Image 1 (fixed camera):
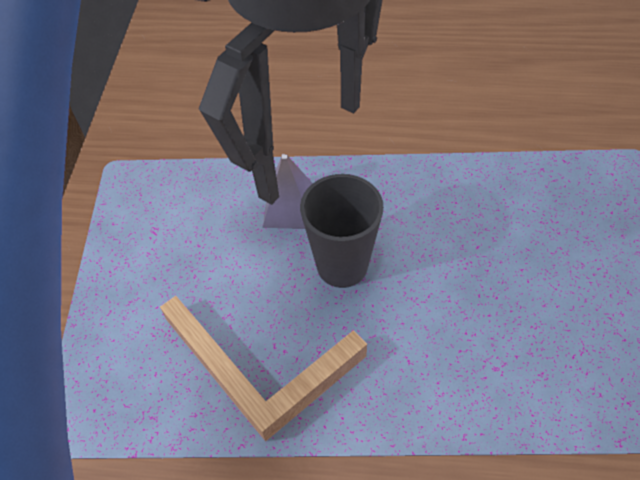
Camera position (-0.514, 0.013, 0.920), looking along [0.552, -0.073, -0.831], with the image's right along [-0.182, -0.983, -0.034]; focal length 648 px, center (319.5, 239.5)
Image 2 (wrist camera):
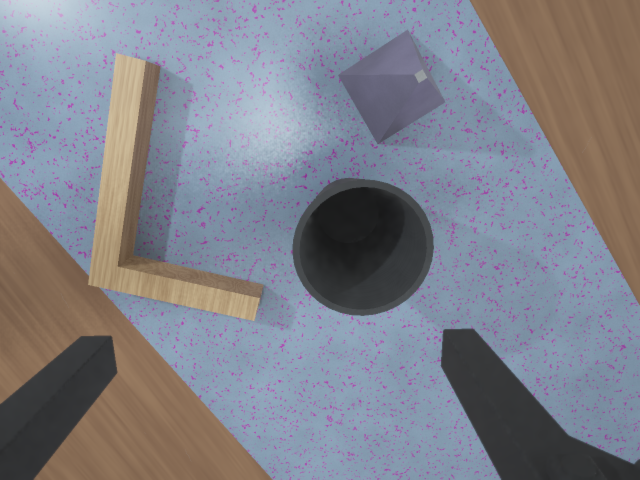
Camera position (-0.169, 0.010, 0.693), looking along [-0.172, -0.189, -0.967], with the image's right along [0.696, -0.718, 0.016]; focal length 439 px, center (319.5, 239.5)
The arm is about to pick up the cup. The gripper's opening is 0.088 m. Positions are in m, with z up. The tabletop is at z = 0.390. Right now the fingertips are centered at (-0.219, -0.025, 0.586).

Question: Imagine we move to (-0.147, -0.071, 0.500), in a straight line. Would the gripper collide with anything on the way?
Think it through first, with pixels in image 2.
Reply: Path of the gripper's tip: (279, 351) to (475, 216)
Height above the table: 0.196 m to 0.110 m
Nothing is in the way.
Answer: No.

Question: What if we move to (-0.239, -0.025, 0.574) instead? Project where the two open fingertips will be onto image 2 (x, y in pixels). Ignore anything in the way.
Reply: (90, 379) and (380, 373)
